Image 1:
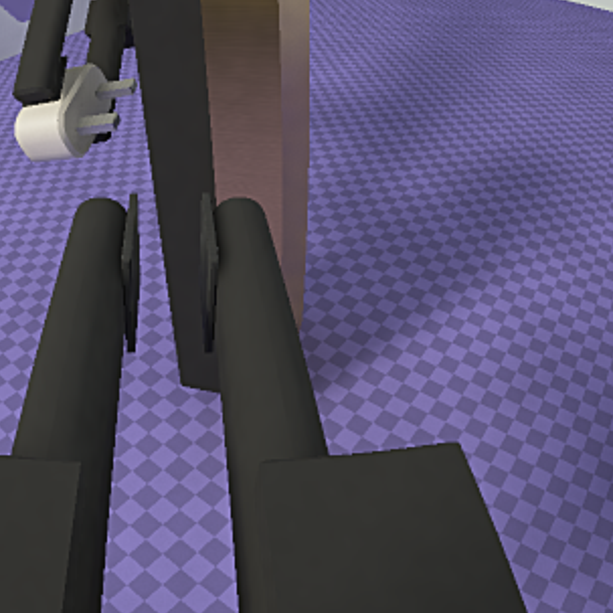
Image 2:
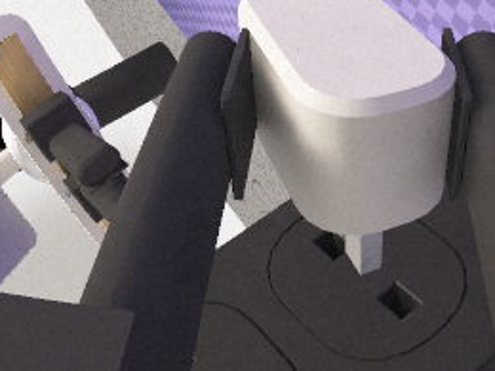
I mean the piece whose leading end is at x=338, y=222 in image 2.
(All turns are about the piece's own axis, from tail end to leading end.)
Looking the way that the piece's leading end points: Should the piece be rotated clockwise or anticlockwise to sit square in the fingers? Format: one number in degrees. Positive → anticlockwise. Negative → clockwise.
-24
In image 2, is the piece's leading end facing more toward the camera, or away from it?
Away
